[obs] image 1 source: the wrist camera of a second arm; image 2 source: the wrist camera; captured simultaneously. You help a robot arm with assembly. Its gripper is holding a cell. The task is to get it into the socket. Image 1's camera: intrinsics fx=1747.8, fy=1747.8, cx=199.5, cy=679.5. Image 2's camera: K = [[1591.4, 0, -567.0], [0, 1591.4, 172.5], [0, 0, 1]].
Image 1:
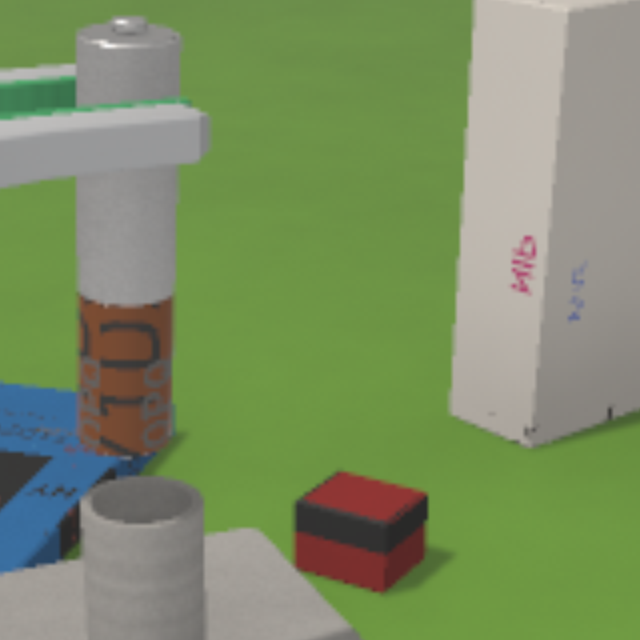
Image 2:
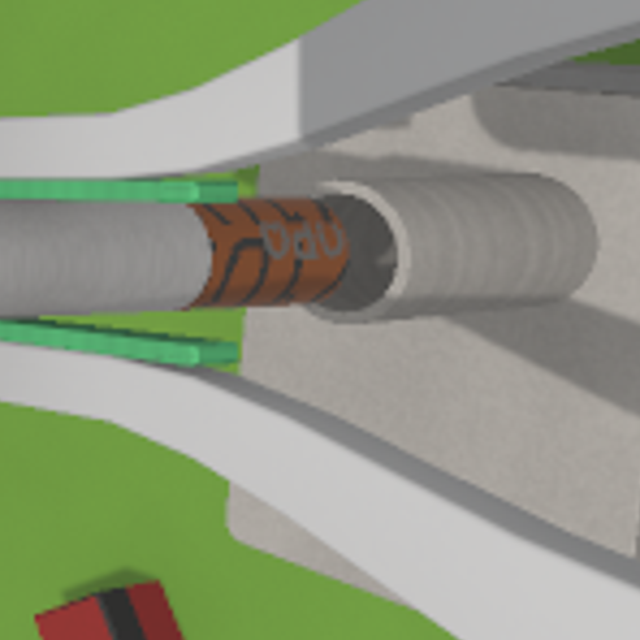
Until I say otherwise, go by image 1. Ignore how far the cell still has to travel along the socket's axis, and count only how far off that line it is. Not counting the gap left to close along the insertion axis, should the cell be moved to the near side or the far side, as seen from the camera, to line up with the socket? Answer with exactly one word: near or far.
far
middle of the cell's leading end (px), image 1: [124, 439]
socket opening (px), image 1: [141, 501]
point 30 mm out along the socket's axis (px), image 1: [132, 247]
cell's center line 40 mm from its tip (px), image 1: [128, 73]
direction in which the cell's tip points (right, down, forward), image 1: [-0.03, 0.85, 0.52]
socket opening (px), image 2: [340, 252]
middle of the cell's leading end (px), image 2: [302, 250]
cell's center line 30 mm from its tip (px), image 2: [58, 256]
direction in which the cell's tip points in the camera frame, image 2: [0.93, 0.00, 0.38]
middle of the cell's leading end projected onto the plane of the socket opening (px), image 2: [361, 246]
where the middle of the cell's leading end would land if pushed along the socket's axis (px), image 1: [127, 508]
